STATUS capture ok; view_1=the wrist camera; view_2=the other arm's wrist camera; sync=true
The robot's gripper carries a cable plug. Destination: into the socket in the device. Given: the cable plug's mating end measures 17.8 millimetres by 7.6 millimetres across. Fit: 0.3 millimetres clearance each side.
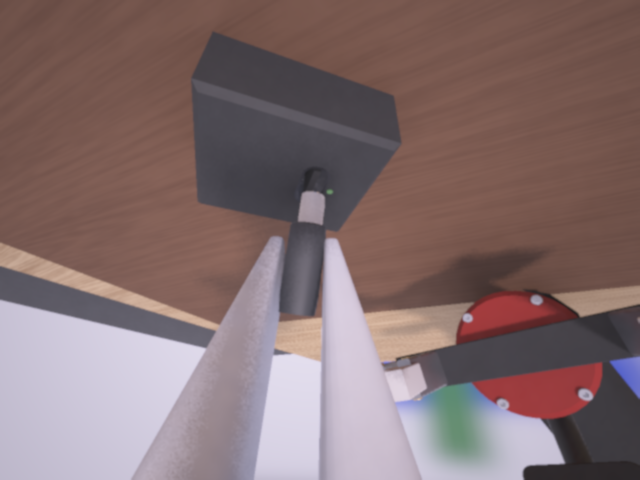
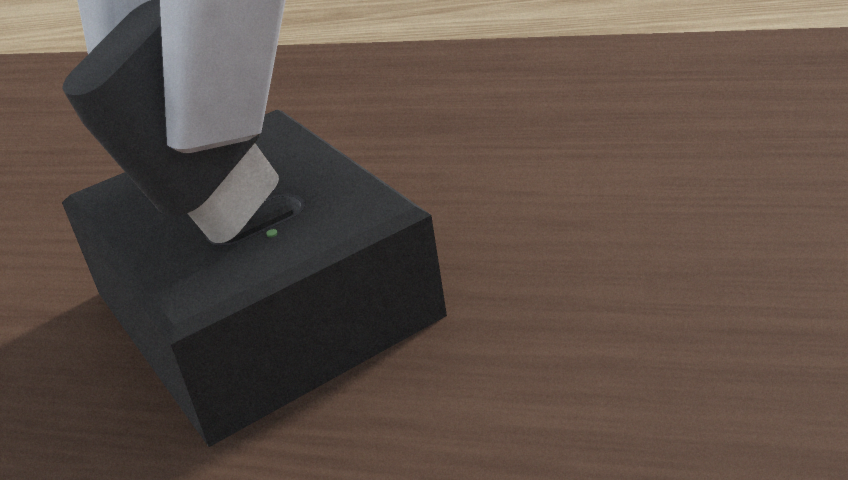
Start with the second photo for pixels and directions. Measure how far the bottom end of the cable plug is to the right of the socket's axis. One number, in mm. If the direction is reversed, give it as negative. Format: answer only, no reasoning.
-1.4
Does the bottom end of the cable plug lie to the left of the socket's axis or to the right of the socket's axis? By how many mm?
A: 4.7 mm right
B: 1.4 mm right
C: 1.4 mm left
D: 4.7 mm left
C
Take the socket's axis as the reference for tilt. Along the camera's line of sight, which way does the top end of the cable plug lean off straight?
Toward the camera
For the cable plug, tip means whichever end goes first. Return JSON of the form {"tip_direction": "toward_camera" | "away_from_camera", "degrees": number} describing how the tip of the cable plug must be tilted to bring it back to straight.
{"tip_direction": "toward_camera", "degrees": 6}
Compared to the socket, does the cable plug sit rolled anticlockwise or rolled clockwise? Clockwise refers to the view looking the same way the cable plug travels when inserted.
anticlockwise
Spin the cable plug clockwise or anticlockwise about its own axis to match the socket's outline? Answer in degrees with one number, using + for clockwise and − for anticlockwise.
18
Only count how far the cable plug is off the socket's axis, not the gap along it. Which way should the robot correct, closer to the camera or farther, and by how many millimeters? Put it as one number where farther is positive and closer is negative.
+2.2 mm
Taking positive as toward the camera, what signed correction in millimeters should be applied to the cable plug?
-2.2 mm
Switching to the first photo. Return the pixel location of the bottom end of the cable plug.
(313, 201)
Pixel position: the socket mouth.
(311, 186)
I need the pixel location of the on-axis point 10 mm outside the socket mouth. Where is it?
(310, 209)
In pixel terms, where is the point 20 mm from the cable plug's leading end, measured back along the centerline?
(306, 256)
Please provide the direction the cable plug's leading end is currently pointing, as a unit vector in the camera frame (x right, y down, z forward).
[0.13, -0.97, 0.22]
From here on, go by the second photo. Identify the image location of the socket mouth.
(255, 219)
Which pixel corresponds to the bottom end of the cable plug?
(244, 206)
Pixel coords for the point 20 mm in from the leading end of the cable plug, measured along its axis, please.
(184, 130)
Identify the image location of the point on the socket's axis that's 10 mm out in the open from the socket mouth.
(243, 174)
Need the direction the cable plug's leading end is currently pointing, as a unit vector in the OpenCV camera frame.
[0.38, 0.63, 0.67]
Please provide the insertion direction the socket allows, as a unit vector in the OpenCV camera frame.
[0.13, 0.81, 0.57]
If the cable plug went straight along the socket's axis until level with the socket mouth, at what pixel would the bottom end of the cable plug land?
(250, 227)
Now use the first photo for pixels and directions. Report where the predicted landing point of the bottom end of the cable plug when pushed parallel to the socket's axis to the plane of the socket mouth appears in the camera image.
(314, 191)
